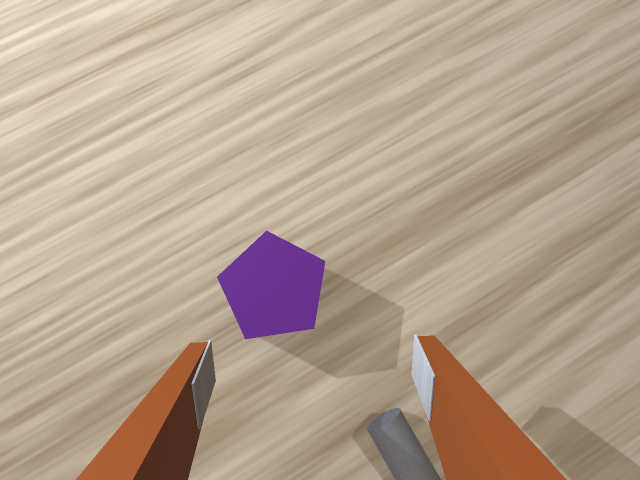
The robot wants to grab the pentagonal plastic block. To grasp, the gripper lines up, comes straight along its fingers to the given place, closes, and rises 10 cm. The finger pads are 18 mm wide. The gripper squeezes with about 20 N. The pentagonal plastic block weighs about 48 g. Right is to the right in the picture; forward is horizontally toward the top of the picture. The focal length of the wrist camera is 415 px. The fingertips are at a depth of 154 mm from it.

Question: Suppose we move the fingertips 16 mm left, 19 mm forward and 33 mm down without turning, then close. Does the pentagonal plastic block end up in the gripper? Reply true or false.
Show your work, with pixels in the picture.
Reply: Open fingertips: (197, 309) and (359, 305)
Their height above the table: 24 mm
Way in: clear.
The fingers overlap it by 16 mm from their tips.
Width at the pads: 42 mm
Once gripped, the pads press on it about 20° from head-on.
Weight: about 48 g
Center of mass: (277, 289)
The pads can hold that.
Answer: true

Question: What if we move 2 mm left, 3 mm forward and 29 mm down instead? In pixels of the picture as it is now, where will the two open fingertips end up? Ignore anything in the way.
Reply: (225, 346) and (392, 341)

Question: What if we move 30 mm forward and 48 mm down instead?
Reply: (239, 289) and (387, 285)

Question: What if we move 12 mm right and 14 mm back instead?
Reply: (245, 401) and (447, 395)

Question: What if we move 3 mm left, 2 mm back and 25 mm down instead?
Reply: (220, 360) and (392, 355)

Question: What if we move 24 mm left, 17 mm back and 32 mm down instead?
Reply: (173, 394) and (343, 389)

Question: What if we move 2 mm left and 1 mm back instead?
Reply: (207, 362) and (406, 356)

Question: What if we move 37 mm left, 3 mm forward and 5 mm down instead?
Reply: (119, 351) and (314, 346)
